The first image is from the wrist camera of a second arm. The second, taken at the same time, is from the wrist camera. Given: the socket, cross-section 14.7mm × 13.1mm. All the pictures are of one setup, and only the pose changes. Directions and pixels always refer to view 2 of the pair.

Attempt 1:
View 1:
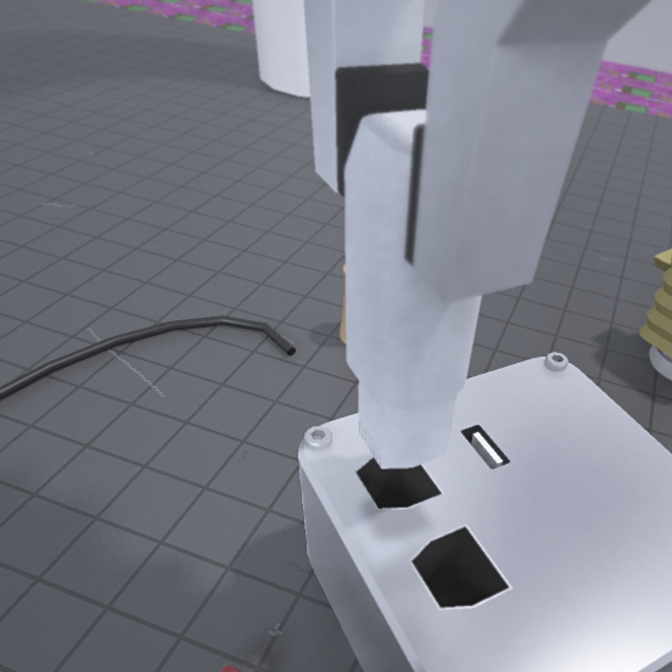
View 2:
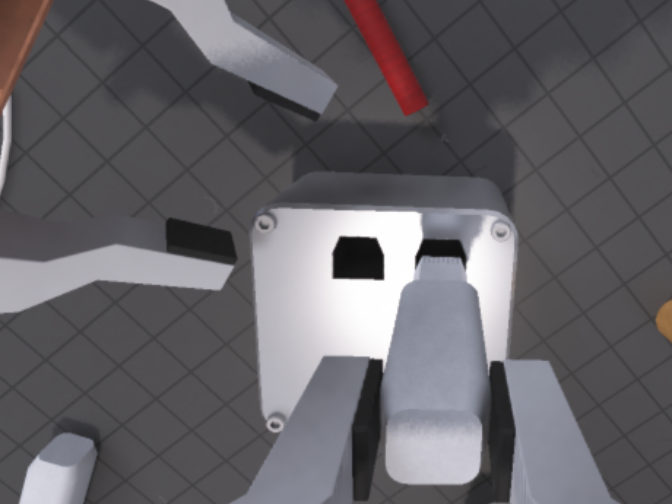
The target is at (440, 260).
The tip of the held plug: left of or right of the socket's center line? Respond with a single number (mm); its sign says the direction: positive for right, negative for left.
0
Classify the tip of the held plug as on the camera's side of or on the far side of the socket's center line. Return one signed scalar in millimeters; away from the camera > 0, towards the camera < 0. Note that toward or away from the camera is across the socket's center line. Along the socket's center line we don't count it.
0
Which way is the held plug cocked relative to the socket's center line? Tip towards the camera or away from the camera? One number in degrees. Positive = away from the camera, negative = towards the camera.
0.0
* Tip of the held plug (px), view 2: (440, 278)

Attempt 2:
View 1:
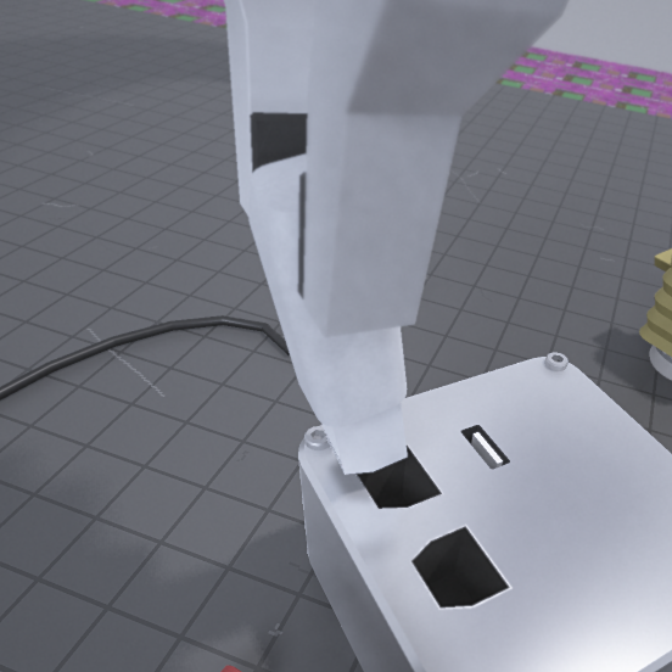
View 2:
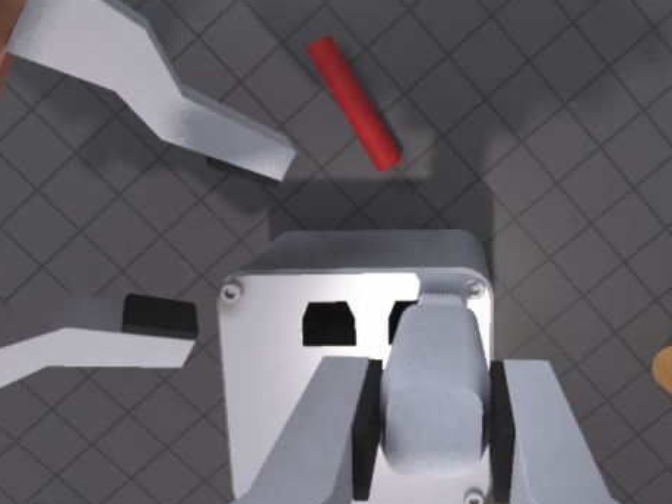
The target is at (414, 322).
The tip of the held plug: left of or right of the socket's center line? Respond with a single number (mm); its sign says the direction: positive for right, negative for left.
7
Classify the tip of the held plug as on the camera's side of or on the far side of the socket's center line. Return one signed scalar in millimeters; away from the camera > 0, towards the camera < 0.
-4
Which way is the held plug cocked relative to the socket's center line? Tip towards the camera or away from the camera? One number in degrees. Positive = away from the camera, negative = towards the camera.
9.3
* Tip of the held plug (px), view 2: (439, 317)

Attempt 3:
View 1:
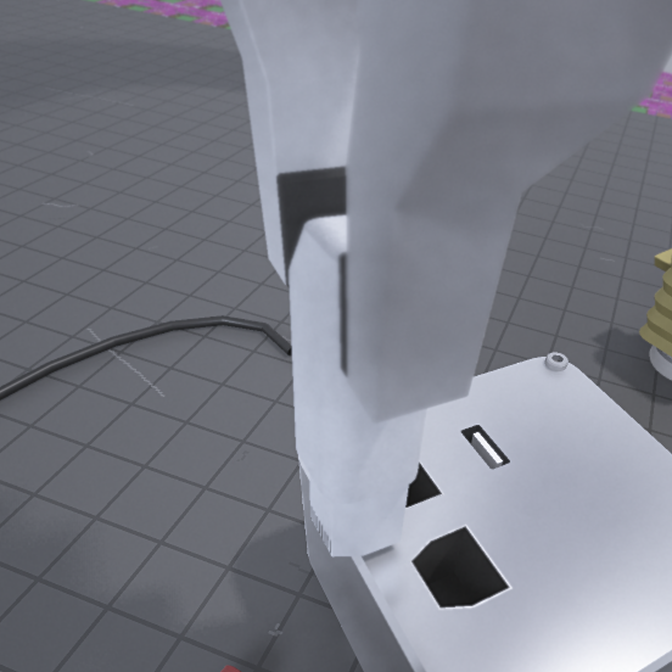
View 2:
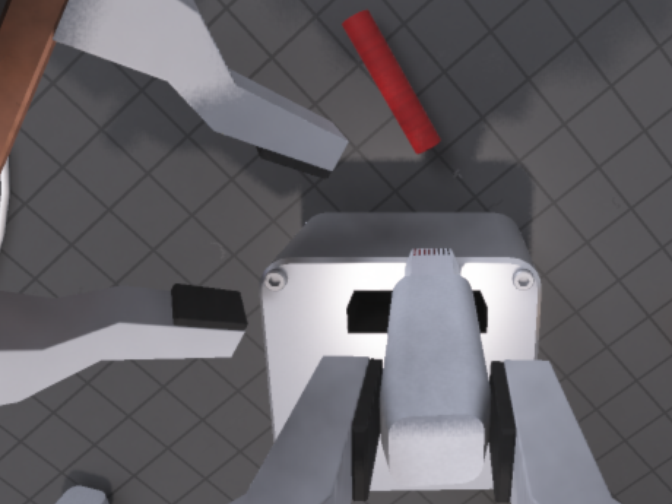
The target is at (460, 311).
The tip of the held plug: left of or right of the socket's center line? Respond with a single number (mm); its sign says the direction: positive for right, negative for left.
-8
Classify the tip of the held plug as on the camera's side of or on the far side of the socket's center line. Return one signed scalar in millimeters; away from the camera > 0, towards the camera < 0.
-13
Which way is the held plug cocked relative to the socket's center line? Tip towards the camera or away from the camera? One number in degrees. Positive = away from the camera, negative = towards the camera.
-3.4
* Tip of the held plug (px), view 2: (431, 269)

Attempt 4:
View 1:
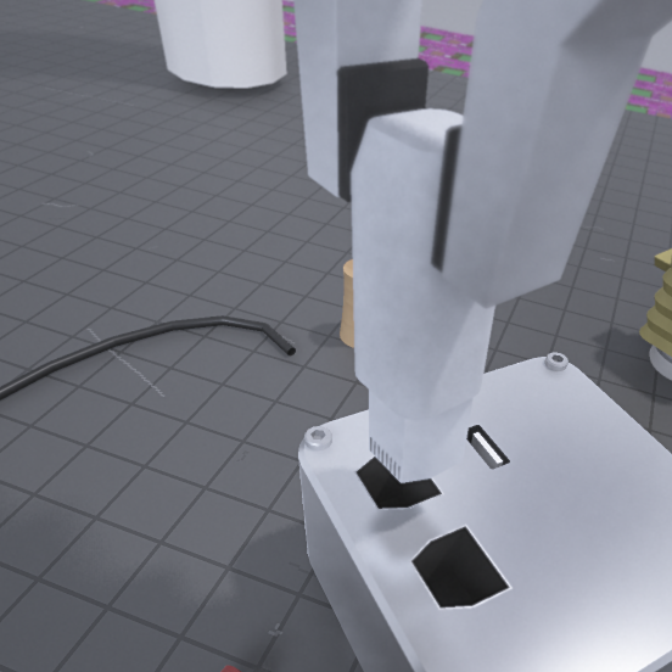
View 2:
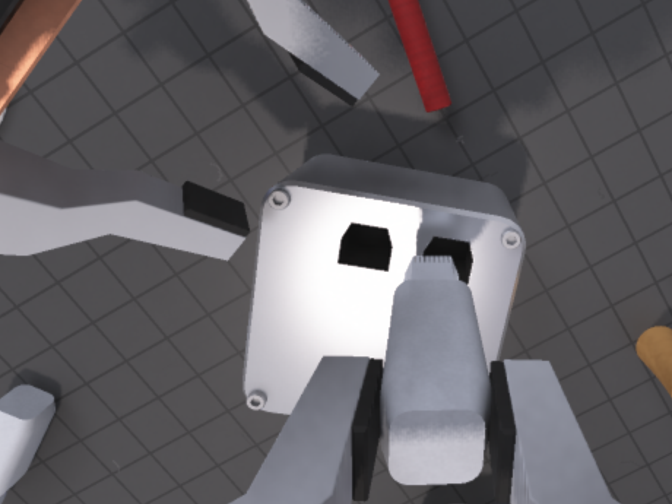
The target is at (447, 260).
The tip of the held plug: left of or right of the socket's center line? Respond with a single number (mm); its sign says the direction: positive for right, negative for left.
-4
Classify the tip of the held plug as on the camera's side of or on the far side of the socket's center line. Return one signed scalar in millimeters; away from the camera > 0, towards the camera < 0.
-1
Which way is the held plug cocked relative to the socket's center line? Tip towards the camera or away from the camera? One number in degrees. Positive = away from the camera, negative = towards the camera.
-0.3
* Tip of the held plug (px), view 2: (430, 277)

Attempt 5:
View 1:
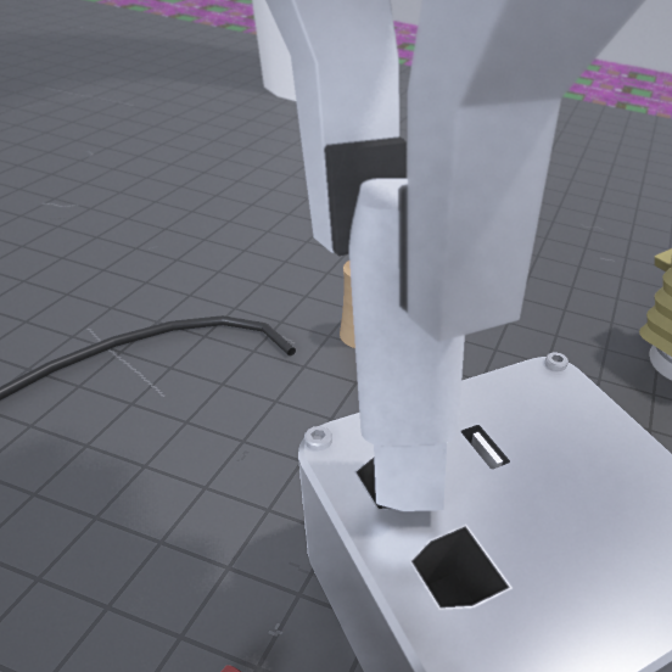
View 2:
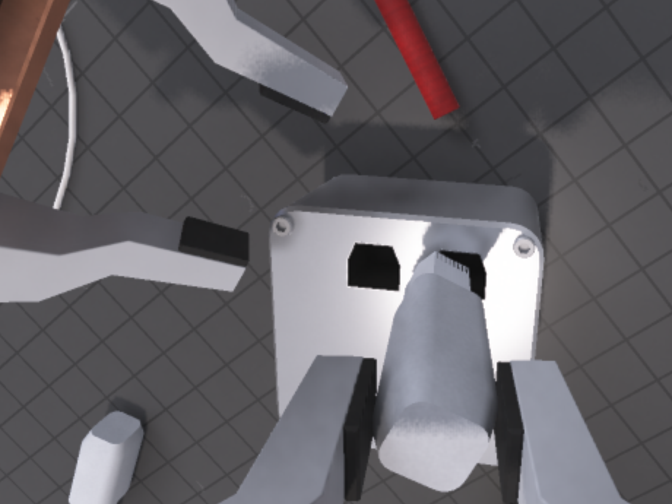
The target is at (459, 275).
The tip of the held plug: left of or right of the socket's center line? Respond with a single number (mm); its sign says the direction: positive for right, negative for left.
-4
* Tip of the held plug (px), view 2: (440, 278)

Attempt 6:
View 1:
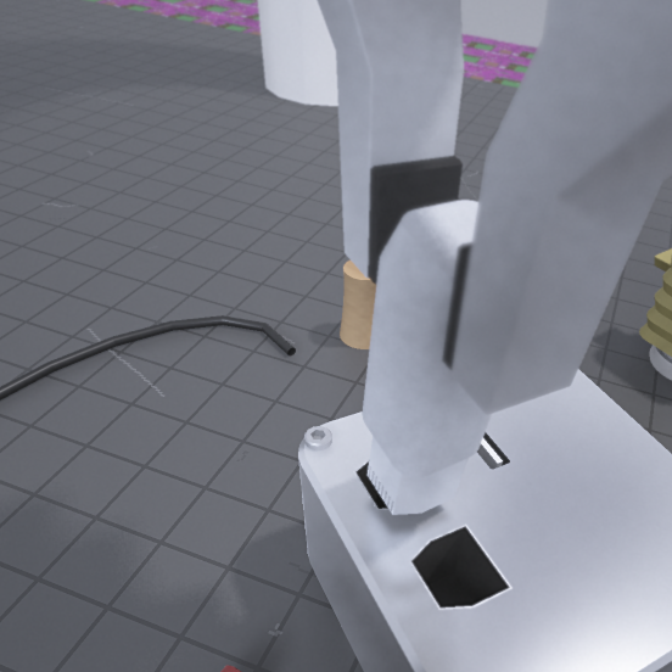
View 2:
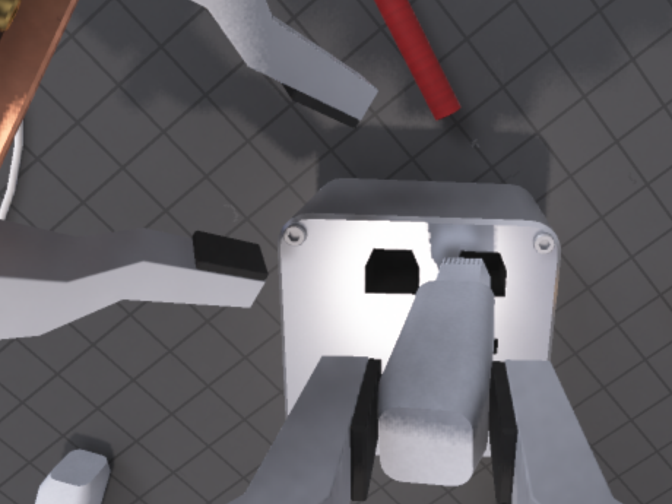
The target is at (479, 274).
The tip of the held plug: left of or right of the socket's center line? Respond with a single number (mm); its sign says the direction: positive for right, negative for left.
-4
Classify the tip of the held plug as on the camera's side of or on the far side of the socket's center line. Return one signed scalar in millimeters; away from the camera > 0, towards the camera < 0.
-1
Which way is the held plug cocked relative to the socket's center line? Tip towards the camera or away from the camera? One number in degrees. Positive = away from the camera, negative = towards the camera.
1.1
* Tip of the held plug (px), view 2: (463, 279)
